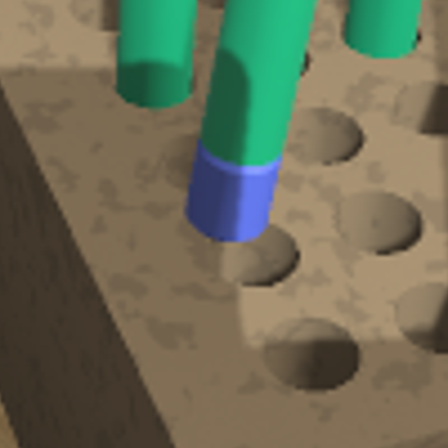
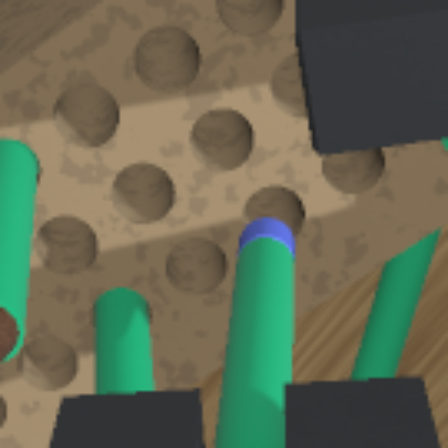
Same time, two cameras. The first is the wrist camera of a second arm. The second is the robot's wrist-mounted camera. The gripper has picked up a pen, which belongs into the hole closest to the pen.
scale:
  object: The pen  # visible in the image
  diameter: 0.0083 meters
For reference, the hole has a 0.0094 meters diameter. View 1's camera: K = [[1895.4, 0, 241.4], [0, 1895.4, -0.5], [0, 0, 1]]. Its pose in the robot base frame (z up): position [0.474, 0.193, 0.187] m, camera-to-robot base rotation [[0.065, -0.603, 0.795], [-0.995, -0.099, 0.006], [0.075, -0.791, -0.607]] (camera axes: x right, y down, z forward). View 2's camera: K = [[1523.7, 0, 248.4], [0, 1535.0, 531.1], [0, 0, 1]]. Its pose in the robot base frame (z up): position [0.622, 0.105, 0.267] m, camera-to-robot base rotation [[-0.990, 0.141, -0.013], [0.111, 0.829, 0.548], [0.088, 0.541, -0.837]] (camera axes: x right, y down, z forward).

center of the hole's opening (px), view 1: [253, 253]
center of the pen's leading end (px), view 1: [224, 222]
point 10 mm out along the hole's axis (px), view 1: [261, 179]
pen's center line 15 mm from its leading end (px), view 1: [250, 99]
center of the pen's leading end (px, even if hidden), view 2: [266, 243]
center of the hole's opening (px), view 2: [273, 216]
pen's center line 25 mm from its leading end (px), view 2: [262, 301]
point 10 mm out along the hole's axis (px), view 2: [280, 242]
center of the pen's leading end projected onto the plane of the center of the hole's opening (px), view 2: [265, 237]
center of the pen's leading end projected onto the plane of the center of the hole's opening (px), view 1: [222, 238]
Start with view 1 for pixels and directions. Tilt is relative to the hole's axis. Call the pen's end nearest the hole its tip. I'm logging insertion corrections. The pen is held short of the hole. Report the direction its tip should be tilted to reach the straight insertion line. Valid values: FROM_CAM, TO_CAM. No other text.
FROM_CAM
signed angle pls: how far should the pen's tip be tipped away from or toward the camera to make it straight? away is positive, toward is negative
+6°
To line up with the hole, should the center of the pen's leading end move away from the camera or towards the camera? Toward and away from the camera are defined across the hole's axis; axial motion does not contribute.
towards
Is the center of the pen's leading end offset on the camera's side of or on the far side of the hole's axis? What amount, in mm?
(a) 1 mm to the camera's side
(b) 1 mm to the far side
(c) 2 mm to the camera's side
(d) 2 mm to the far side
d
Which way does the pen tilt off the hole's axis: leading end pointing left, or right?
left
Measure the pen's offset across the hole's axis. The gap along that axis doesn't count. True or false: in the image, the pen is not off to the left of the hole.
False
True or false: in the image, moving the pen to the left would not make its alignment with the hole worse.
False
